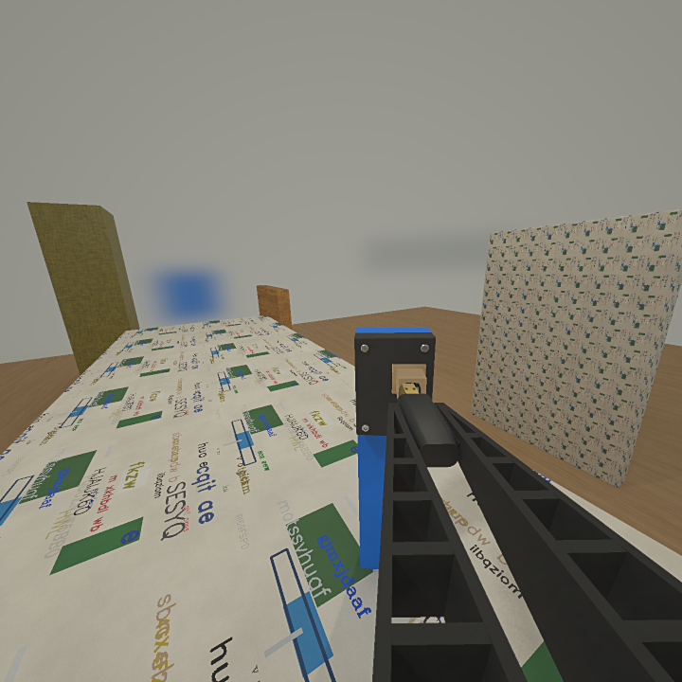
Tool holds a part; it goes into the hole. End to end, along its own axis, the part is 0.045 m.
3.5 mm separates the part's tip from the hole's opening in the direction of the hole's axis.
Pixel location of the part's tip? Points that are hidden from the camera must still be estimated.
(406, 390)
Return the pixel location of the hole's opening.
(412, 390)
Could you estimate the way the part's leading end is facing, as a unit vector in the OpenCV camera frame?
[0.00, -0.31, 0.95]
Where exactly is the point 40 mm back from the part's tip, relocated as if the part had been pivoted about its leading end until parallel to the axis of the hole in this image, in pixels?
(421, 441)
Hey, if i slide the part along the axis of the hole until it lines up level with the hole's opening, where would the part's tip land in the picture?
(406, 386)
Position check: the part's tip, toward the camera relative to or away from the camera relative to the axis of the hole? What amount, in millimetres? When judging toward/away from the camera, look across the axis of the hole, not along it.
Toward, 2.6 mm
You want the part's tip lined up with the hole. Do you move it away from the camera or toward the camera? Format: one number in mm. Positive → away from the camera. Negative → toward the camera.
2.6
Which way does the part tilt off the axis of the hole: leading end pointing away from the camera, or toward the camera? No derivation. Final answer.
Toward
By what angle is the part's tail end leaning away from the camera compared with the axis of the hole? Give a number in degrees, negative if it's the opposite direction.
4.4
